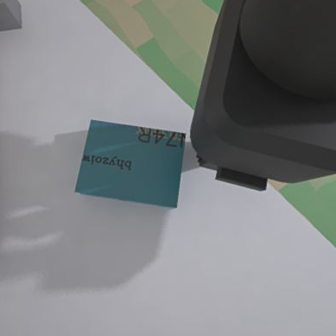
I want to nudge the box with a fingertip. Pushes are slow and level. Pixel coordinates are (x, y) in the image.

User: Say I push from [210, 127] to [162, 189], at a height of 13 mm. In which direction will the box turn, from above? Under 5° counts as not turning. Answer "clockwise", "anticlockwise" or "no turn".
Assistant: clockwise

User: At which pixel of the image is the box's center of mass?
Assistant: [132, 164]

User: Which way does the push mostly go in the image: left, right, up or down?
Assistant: down
